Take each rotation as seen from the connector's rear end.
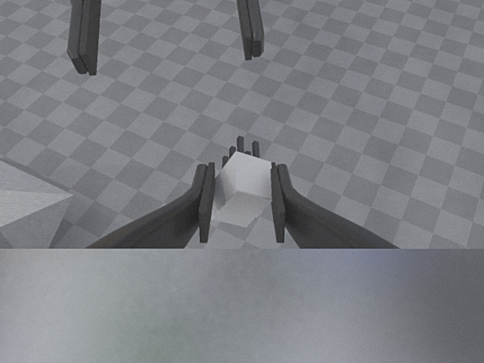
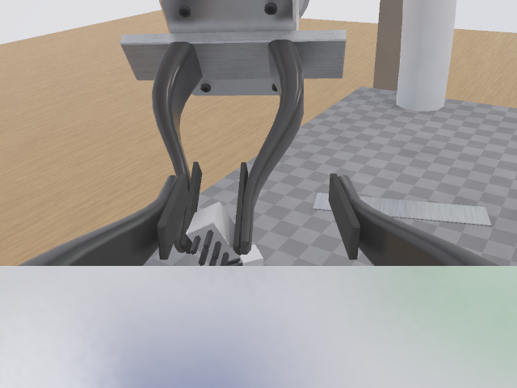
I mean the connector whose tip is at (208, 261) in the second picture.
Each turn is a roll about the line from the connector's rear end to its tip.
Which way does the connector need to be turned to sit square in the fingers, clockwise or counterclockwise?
counterclockwise

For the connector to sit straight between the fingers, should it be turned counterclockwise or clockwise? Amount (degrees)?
counterclockwise, 27.0°

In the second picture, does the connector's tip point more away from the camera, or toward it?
toward
